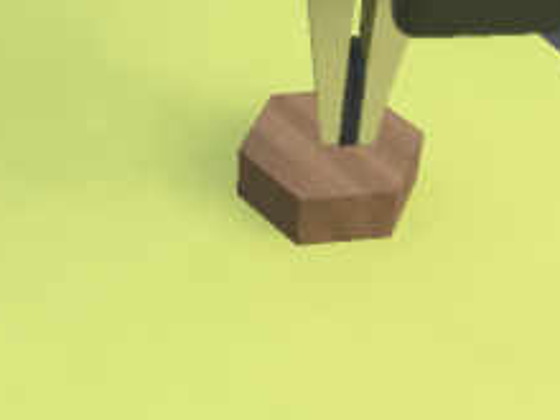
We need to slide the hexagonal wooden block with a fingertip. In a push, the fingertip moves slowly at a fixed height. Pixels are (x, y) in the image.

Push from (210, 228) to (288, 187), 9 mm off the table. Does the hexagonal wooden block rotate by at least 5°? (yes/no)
no

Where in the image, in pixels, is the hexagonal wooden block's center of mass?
(329, 164)

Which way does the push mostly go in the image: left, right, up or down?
right
